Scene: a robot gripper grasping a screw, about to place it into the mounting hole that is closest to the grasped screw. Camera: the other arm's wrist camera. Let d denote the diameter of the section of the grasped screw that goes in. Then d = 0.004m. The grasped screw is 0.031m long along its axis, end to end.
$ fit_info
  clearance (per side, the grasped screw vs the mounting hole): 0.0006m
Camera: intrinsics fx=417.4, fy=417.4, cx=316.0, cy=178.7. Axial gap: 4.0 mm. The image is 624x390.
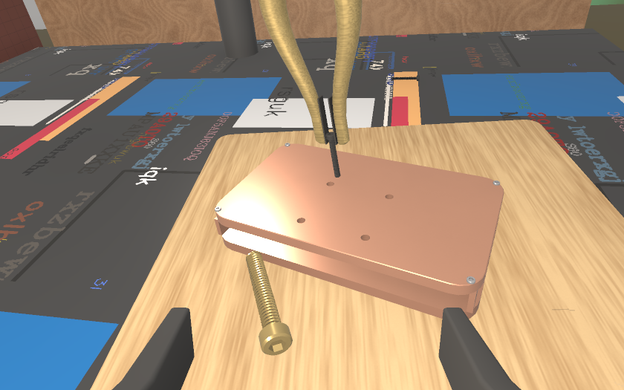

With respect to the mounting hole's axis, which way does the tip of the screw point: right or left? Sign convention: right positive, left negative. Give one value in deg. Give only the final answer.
5.3

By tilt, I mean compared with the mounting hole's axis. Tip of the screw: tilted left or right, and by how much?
Right by 5.3°

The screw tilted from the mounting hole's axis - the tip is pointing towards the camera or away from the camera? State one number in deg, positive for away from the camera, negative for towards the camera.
-3.0

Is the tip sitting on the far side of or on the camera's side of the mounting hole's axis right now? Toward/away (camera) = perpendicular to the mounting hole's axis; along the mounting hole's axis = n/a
far side

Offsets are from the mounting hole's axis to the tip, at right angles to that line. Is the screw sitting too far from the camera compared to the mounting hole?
Yes

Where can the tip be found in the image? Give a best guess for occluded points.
[337, 176]

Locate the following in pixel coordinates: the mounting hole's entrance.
[330, 183]

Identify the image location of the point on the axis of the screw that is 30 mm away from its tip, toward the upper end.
[330, 135]

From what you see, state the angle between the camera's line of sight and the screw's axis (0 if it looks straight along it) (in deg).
59.6 degrees

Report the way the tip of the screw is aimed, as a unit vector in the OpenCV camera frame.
[0.17, 0.85, 0.50]

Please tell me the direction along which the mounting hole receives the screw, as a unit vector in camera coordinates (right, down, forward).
[0.08, 0.83, 0.55]

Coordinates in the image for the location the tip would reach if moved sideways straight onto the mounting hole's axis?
[330, 178]

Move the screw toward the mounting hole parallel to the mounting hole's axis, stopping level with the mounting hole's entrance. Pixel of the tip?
[338, 181]
